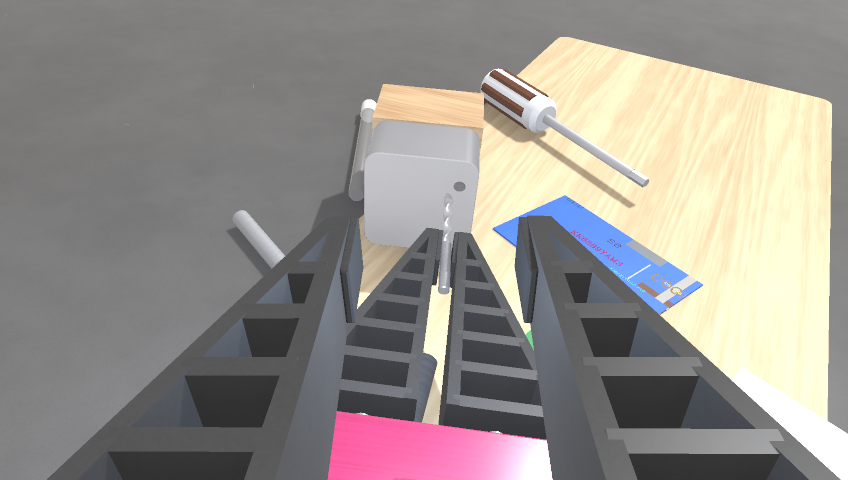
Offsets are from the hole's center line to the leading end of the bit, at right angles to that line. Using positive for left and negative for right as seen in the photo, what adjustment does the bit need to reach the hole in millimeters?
-4.1 mm
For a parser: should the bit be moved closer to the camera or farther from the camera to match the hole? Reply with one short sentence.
It should be moved closer to the camera.
